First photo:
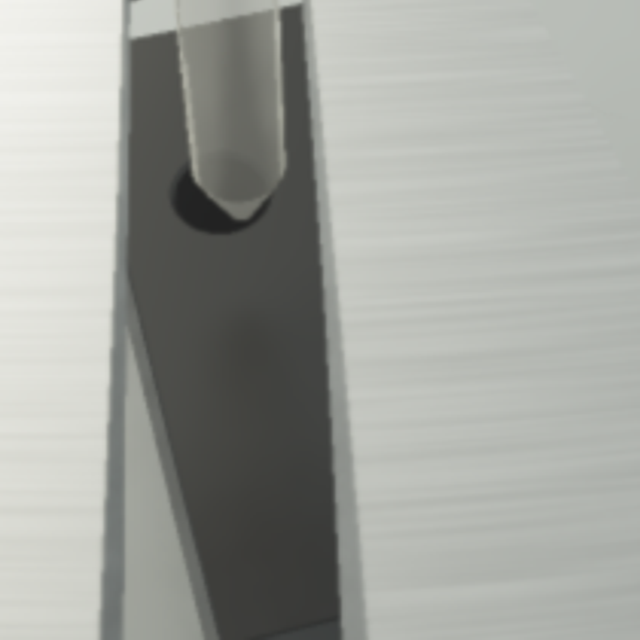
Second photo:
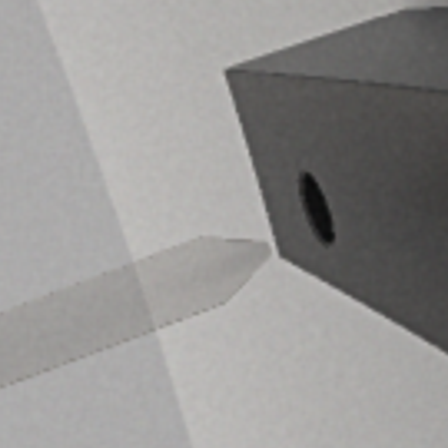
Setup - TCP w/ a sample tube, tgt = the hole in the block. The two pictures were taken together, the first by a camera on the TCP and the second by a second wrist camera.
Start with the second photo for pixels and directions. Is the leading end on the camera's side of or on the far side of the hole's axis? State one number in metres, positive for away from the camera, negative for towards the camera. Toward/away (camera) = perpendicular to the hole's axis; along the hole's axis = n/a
-0.0120

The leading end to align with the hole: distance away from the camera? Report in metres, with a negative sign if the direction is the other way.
+0.0120

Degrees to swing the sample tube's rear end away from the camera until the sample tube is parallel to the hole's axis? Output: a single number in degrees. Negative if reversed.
-0.4

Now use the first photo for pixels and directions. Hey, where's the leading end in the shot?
[241, 210]

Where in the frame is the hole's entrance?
[221, 192]

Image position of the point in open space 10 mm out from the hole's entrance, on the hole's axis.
[218, 148]

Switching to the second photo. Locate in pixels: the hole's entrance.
[315, 209]

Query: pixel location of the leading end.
[268, 248]

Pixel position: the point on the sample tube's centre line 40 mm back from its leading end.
[25, 341]

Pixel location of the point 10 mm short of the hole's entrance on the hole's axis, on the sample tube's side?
[262, 228]

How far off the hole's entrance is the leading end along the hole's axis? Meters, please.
0.0133 m

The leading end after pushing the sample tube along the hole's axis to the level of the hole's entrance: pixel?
[344, 220]

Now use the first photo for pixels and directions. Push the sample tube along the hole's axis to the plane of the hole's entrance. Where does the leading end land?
[243, 268]

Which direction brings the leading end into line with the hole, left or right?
Left
